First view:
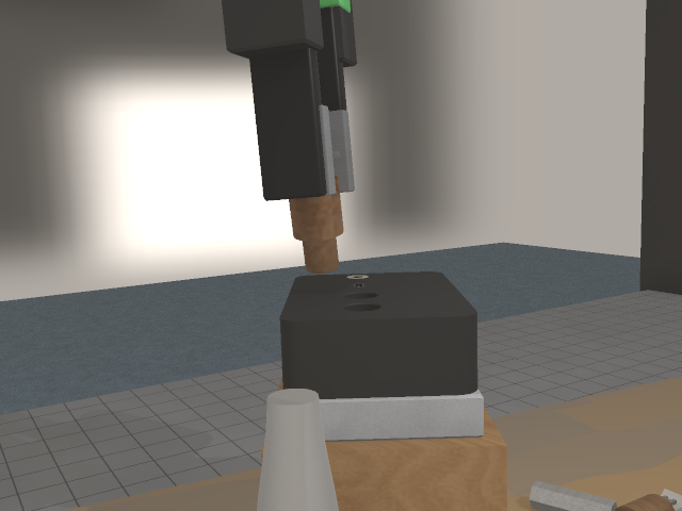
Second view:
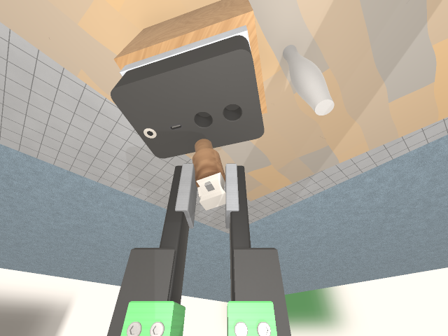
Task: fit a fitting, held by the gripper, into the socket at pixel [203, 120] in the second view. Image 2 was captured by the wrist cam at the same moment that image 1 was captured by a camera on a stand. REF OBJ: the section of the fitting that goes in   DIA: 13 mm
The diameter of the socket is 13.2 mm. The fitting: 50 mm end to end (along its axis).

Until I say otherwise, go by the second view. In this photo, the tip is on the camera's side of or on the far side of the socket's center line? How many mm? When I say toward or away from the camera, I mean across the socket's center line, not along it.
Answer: far side, 14.8 mm
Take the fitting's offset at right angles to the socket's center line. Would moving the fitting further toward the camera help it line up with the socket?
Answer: Yes
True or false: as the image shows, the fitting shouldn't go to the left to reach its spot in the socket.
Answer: False
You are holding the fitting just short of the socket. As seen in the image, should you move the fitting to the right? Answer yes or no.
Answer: No
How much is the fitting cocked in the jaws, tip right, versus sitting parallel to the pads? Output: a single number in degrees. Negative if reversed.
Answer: -12
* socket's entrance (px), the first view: [360, 295]
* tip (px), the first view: [322, 267]
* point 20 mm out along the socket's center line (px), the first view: [358, 243]
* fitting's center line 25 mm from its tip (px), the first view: [315, 205]
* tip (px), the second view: [203, 145]
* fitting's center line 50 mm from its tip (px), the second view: [215, 202]
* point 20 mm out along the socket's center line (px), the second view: [201, 138]
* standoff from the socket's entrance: 10.3 mm
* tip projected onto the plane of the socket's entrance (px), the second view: [204, 136]
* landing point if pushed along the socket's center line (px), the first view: [323, 294]
